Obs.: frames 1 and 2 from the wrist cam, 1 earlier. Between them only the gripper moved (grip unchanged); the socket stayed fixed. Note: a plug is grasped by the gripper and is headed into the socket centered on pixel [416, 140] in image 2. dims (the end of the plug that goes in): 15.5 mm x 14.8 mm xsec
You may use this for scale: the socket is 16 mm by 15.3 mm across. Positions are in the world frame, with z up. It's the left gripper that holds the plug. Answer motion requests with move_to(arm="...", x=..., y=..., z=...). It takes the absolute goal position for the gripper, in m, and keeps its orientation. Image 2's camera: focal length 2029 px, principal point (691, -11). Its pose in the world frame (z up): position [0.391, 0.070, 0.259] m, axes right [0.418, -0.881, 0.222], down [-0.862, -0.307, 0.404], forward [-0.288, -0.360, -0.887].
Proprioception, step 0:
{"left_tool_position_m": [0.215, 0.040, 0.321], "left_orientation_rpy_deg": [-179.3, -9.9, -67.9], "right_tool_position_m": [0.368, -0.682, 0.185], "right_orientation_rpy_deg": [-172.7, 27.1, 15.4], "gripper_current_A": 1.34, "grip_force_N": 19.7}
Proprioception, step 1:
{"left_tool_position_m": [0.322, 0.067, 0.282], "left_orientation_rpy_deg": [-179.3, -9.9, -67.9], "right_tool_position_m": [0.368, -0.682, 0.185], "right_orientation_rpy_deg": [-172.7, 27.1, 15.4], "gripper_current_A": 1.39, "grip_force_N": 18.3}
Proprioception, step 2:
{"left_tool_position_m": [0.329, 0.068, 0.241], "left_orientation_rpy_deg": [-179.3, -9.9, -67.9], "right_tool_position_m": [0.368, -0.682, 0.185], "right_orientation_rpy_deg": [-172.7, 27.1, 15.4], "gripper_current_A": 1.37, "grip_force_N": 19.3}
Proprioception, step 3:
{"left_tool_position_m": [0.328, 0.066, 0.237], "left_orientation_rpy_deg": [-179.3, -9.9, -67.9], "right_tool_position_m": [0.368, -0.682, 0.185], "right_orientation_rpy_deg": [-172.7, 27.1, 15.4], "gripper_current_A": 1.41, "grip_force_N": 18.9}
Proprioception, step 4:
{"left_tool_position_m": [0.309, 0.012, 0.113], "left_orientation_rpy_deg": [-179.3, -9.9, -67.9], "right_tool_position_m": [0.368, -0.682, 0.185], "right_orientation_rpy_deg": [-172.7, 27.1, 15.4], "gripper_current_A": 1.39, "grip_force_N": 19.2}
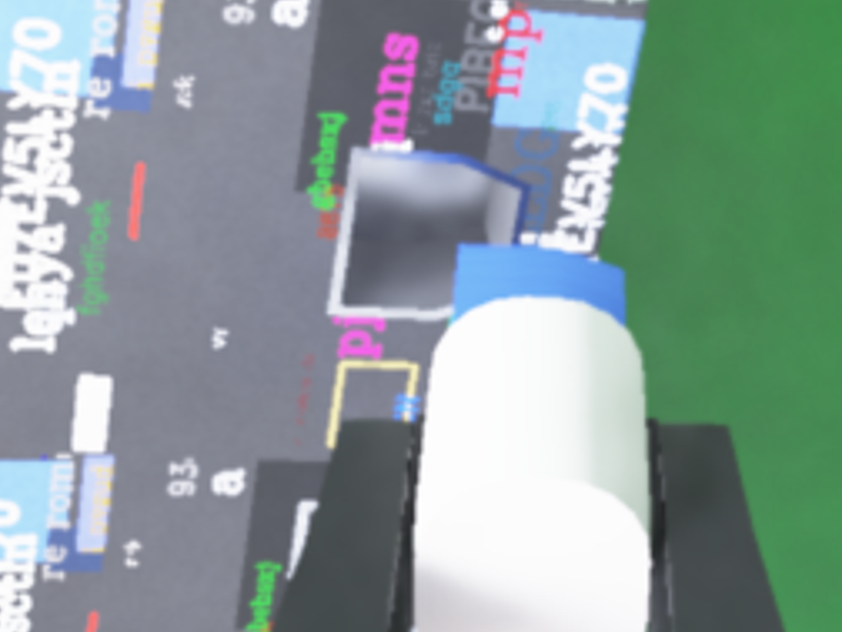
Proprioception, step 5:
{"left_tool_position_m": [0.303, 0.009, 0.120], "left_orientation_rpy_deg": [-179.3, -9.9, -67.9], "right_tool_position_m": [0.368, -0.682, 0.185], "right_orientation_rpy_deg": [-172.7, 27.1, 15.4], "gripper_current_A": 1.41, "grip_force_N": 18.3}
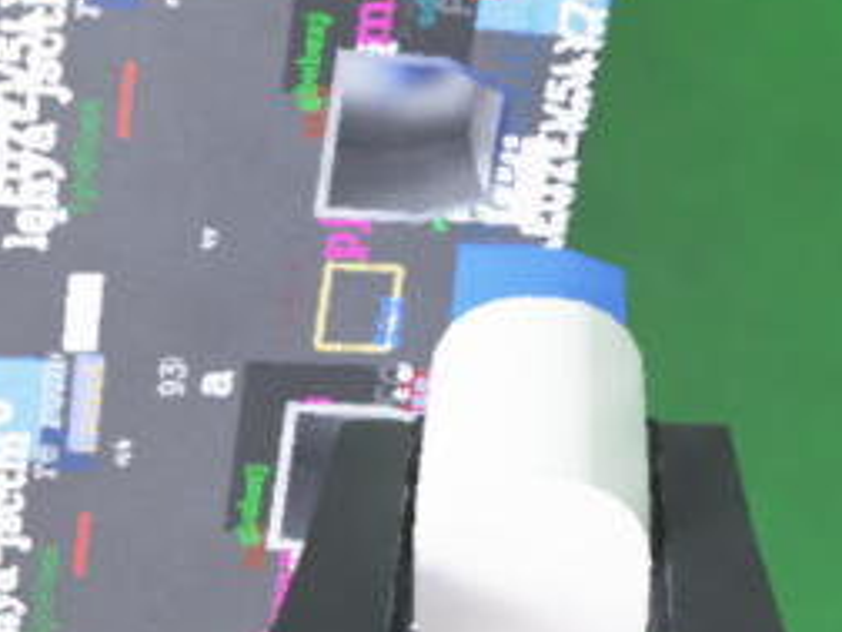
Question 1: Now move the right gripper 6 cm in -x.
move_to(arm="right", x=0.308, y=-0.682, z=0.185)
